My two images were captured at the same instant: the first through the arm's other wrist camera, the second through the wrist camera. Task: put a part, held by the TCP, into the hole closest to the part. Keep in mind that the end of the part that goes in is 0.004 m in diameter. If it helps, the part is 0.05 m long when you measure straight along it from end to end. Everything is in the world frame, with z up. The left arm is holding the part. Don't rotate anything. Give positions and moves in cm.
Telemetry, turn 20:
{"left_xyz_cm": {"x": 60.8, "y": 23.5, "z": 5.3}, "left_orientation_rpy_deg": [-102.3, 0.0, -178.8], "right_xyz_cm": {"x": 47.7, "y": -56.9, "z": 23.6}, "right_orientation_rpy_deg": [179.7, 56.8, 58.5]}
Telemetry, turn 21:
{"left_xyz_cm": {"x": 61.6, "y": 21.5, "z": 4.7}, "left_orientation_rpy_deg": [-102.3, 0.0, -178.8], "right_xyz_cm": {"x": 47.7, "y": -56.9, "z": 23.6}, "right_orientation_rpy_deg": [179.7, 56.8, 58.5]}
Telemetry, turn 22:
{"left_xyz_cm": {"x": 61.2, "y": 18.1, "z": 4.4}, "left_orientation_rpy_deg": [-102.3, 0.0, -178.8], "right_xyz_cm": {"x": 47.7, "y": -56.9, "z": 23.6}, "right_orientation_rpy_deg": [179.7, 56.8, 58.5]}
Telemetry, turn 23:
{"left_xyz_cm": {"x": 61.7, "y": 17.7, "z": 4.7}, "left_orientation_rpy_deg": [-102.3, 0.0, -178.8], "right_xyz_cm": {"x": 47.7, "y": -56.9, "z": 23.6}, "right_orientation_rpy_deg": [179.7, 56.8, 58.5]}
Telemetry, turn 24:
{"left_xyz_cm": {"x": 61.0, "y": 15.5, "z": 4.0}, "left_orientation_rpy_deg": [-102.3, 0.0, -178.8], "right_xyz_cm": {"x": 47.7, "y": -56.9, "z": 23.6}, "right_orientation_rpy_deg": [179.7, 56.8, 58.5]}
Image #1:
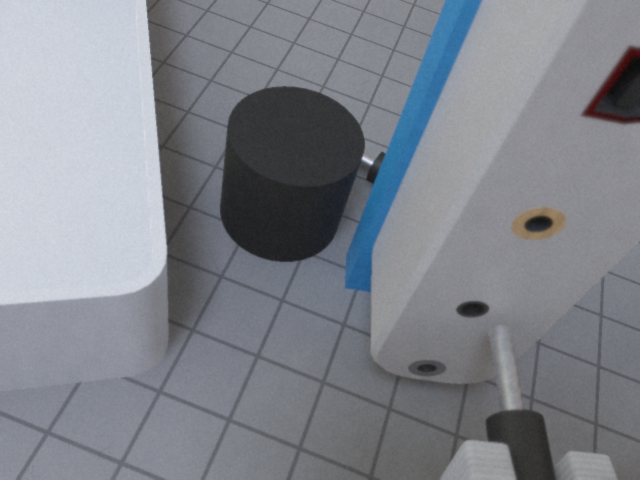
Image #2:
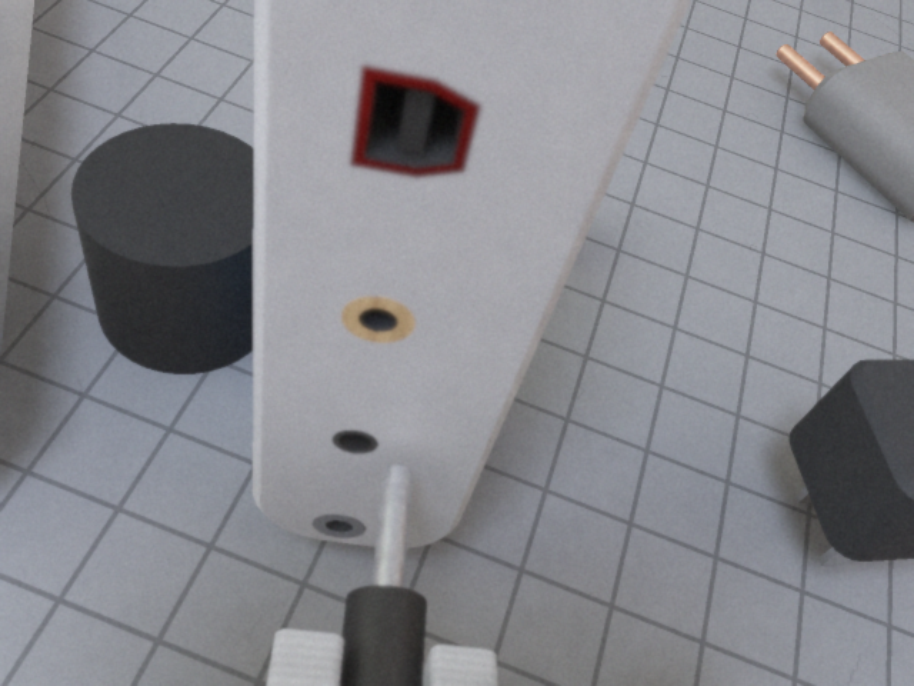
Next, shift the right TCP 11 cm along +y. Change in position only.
{"x": 0.0, "y": 11.0, "z": 0.0}
